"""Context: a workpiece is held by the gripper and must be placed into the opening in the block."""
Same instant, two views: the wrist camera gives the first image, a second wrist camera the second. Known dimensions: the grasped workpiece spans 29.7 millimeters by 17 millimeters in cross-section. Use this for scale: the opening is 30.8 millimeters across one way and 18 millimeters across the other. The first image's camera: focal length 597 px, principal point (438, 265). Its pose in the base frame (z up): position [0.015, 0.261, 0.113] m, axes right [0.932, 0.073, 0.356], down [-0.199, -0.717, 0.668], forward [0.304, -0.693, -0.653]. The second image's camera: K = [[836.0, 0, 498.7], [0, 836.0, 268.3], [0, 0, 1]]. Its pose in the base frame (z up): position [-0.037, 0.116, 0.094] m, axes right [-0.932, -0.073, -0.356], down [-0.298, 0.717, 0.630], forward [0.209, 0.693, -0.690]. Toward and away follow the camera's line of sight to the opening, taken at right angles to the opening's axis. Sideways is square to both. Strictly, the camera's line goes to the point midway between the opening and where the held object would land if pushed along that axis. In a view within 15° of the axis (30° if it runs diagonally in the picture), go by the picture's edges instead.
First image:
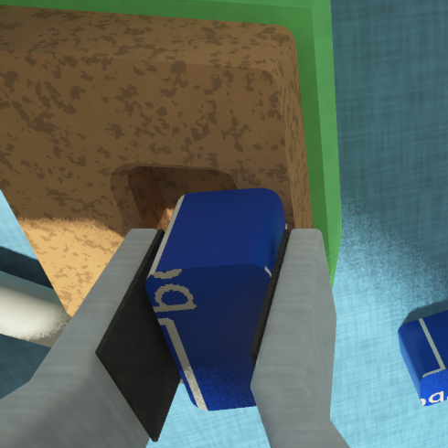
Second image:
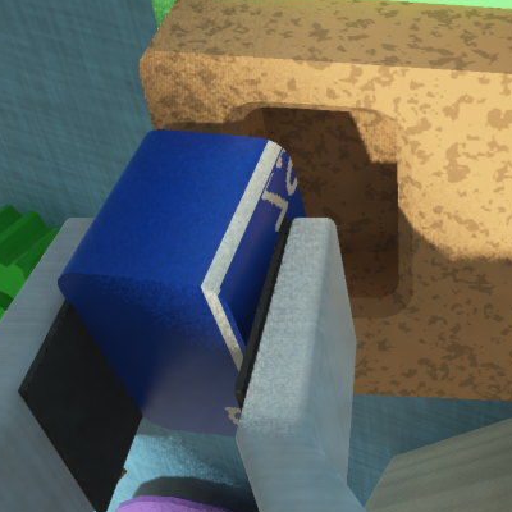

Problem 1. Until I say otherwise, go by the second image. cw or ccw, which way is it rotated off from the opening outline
ccw
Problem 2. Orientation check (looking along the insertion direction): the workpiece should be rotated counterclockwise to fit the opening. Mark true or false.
False
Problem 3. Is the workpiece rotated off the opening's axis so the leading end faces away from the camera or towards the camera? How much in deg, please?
Towards, 8°
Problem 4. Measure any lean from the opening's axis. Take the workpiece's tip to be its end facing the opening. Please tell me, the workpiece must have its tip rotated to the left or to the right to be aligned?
To the left.
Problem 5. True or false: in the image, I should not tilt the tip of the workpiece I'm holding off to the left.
False
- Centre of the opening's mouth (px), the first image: (194, 245)
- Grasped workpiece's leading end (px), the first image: (244, 262)
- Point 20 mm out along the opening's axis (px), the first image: (156, 332)
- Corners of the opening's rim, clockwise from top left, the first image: (117, 171), (231, 178), (257, 305), (164, 301)
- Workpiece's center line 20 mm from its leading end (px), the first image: (228, 342)
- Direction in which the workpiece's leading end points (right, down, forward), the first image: [-0.13, -0.61, 0.78]
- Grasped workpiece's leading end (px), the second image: (243, 226)
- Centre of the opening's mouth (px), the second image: (324, 222)
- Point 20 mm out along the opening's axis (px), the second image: (296, 343)
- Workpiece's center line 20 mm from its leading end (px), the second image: (182, 363)
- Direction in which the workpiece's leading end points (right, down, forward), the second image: [0.13, -0.76, 0.64]
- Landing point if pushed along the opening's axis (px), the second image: (247, 212)
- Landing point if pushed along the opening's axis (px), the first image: (248, 252)
